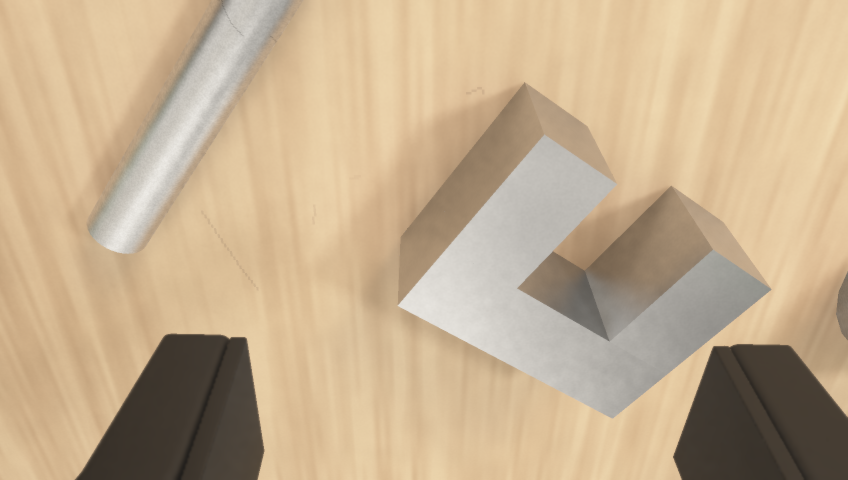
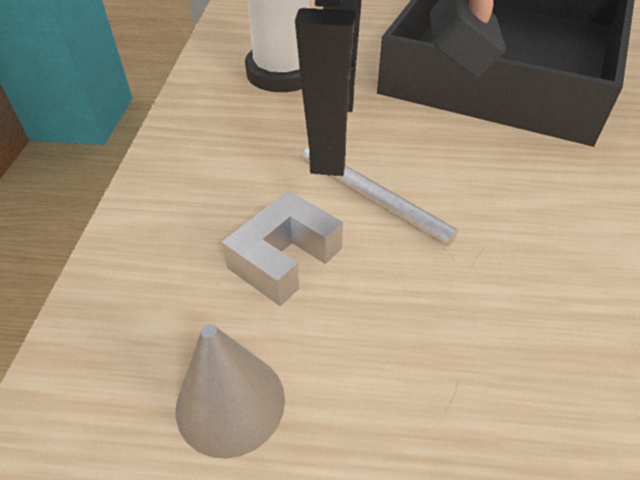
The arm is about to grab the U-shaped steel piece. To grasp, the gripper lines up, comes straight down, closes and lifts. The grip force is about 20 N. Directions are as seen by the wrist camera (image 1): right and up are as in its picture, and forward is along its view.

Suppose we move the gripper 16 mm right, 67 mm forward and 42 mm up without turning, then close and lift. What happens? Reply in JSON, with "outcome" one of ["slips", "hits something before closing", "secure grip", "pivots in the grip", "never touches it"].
{"outcome": "pivots in the grip"}

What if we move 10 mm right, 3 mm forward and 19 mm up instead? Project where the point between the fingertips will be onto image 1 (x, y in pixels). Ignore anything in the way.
[542, 266]

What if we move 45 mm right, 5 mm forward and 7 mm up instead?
[768, 346]
